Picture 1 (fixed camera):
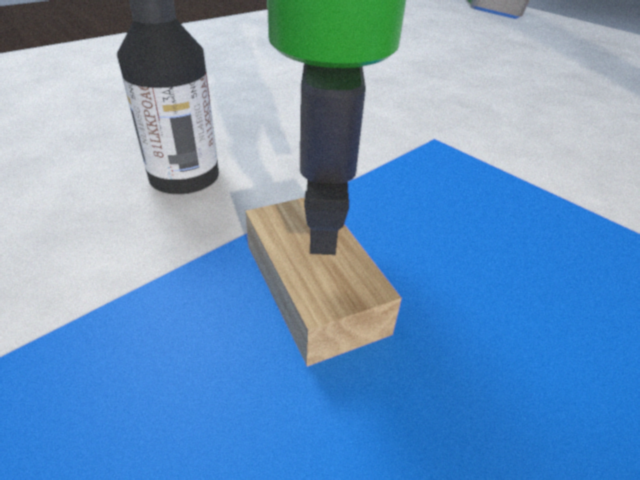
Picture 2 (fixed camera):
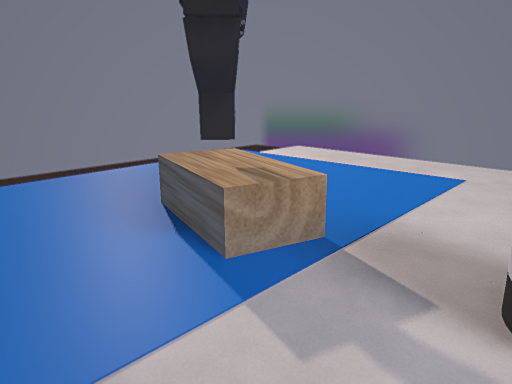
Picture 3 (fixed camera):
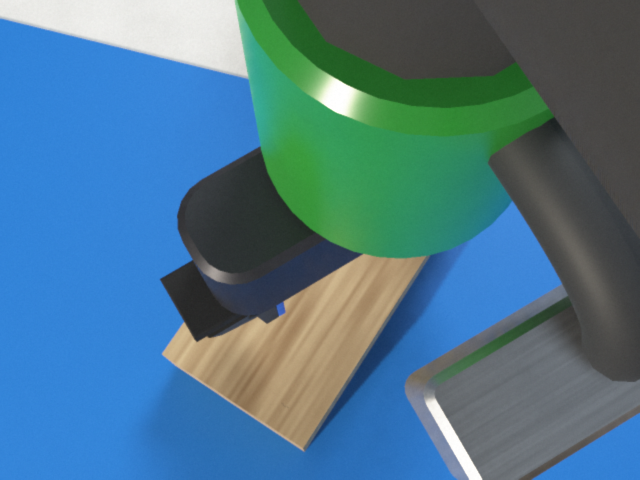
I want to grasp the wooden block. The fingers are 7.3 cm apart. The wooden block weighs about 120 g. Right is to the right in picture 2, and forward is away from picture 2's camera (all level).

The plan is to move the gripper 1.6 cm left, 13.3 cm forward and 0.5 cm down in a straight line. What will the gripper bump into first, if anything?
Nothing
